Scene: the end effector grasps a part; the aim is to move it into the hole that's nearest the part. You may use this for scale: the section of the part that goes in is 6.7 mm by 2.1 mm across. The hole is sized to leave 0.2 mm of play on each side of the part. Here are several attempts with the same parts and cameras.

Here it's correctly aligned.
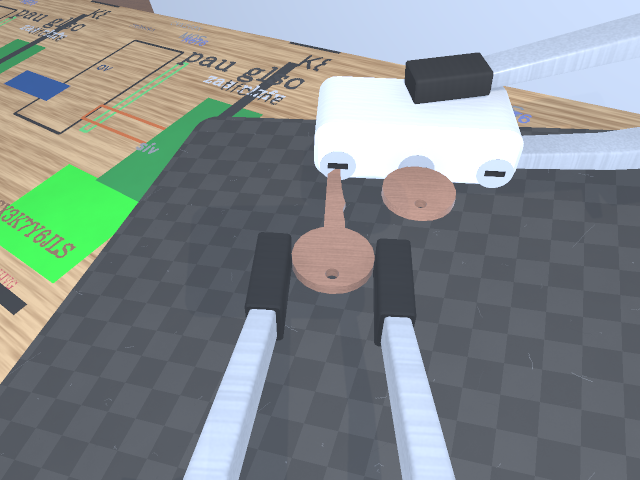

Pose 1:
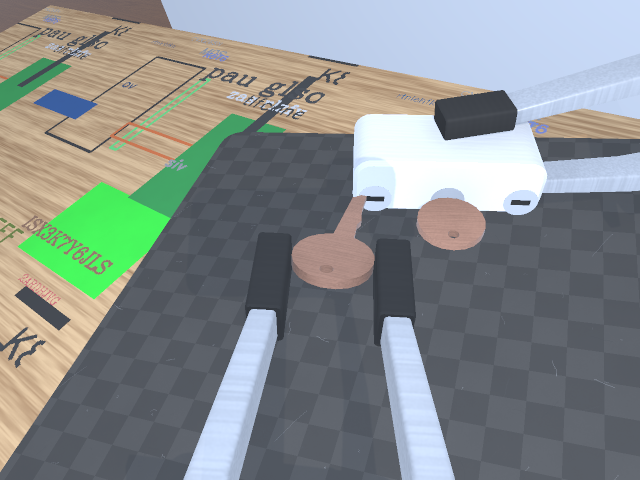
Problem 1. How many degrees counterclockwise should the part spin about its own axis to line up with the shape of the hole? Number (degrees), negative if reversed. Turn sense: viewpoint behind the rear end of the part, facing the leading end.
2
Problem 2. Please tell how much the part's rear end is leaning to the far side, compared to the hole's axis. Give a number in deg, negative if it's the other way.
-15
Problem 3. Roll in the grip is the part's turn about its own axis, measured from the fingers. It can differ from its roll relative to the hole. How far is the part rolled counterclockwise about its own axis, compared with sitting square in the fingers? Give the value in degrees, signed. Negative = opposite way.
-2
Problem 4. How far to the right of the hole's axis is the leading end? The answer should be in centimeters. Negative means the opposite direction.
-0.4
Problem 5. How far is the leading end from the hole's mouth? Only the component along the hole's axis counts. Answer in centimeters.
1.2 cm

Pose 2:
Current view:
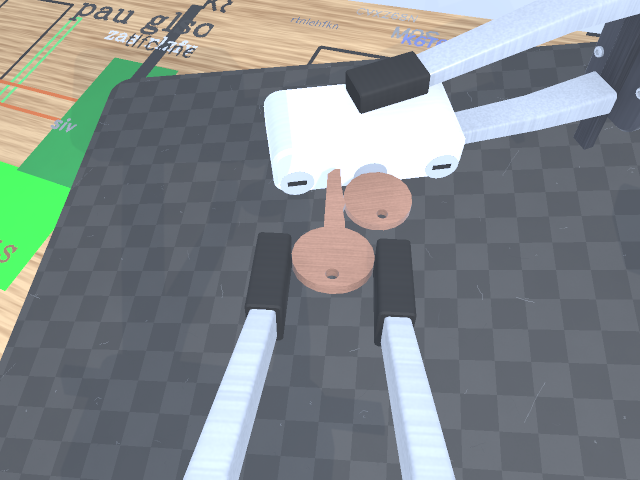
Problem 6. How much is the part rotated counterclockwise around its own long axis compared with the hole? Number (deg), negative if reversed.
-1
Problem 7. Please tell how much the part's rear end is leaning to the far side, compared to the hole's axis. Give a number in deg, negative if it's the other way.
-12
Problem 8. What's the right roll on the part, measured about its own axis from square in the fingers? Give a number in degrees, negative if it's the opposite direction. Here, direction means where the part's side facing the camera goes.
0
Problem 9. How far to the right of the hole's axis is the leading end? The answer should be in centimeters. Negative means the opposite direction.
1.5
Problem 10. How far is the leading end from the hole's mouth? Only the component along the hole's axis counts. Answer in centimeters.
0.6 cm

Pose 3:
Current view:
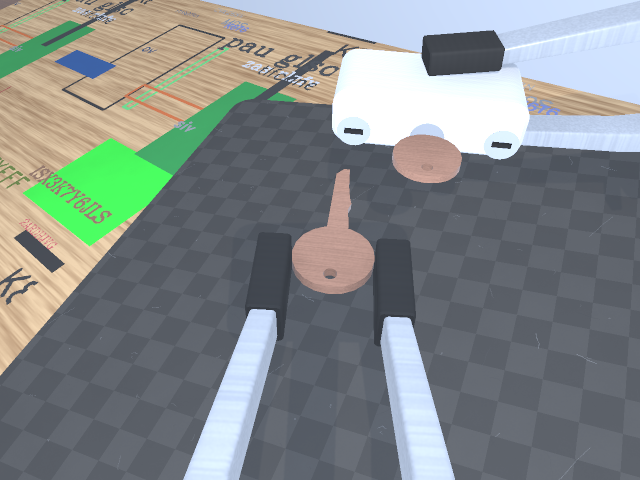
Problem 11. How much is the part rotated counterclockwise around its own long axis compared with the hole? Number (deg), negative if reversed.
0
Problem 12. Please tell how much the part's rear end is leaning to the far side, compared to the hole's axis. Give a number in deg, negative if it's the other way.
0
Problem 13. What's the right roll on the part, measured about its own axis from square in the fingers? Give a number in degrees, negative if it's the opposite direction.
0
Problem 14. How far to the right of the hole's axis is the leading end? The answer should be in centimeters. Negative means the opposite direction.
0.0
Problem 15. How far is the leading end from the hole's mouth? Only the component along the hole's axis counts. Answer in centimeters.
2.4 cm

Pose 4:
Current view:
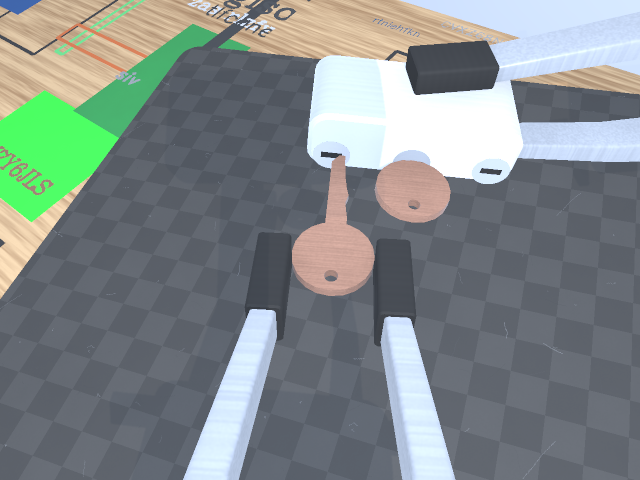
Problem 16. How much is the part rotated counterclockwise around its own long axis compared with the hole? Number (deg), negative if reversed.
4
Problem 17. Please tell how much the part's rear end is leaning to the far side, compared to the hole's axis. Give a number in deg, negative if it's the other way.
0
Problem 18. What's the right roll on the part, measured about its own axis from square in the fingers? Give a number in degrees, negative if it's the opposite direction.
0
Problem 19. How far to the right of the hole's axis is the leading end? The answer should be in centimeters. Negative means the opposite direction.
0.4
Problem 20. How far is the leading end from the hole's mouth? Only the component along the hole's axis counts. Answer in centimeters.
0.1 cm

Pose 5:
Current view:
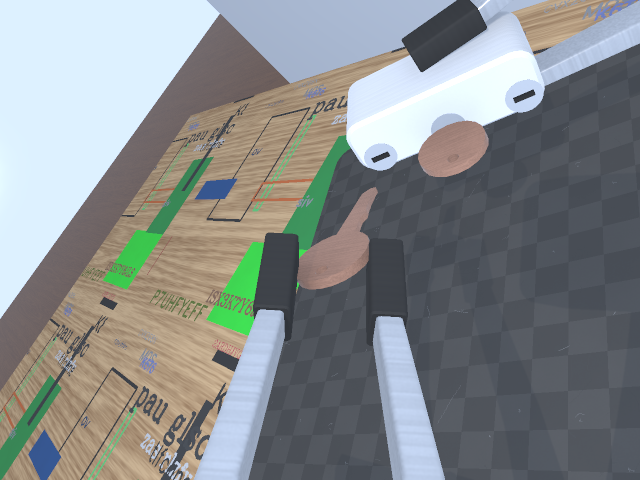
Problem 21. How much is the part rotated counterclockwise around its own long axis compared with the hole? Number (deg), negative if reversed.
-2
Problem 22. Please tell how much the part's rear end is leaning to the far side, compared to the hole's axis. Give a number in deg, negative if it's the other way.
-10
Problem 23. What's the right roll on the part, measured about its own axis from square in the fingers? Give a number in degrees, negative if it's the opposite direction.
-28
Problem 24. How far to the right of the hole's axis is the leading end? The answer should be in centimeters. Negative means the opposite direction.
-0.3
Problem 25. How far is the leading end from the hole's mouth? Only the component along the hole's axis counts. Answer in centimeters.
2.3 cm

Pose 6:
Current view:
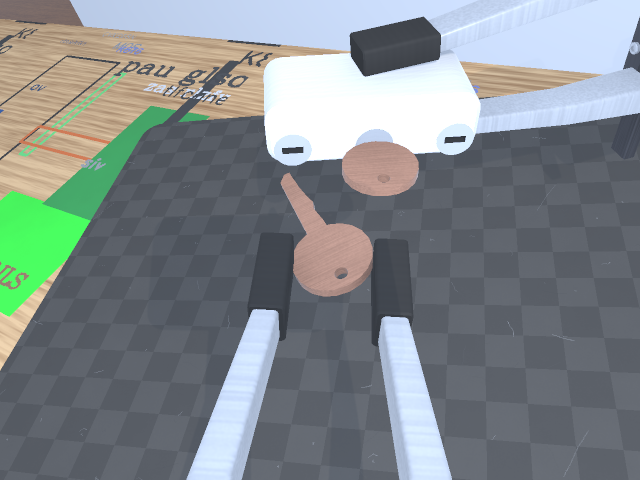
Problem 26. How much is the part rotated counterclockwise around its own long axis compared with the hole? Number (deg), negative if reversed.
13
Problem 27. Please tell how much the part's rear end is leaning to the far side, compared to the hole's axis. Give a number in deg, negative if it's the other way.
0
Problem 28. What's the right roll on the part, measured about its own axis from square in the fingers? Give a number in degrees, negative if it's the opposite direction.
-16
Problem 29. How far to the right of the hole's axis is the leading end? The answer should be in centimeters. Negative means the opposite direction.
-0.2
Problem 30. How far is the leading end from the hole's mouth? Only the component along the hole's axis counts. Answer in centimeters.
0.1 cm

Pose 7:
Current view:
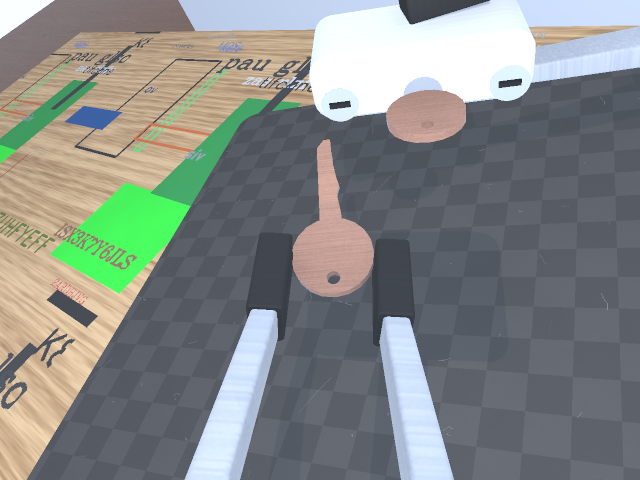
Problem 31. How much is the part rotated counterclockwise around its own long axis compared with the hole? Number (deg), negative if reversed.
-3
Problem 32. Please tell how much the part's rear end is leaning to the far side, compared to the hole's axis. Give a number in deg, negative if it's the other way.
19
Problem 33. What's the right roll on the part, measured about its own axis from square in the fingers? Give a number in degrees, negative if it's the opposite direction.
-8
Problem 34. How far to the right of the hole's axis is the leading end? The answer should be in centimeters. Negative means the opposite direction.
-0.3
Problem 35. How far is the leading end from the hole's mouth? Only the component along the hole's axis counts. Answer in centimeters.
1.1 cm
